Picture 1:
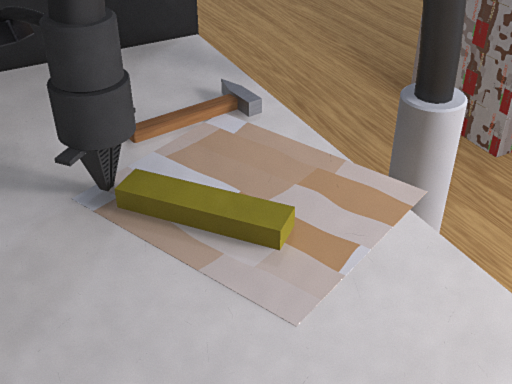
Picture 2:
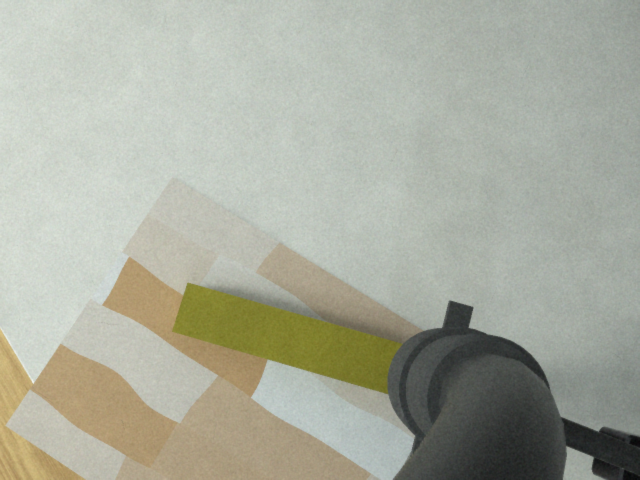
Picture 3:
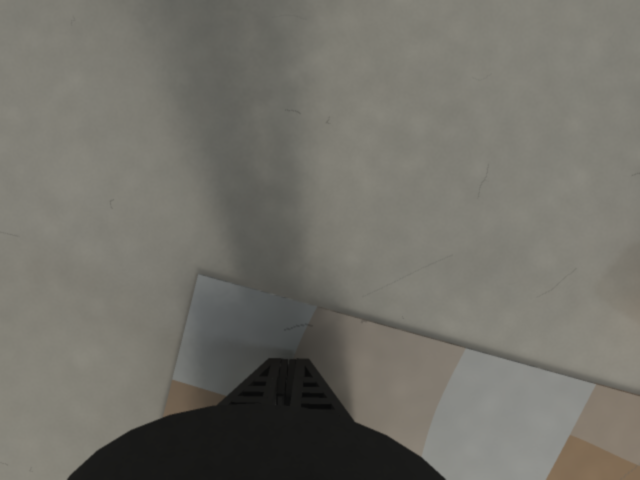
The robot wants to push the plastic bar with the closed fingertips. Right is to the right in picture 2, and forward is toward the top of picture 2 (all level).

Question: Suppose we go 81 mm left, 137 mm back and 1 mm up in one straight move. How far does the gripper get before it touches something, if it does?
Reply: All the way
